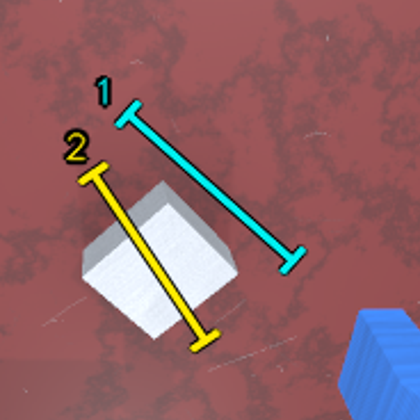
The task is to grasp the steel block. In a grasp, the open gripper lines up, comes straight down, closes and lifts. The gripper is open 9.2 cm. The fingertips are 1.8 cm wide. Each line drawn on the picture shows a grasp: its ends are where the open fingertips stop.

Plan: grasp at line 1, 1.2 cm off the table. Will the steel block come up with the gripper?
No.
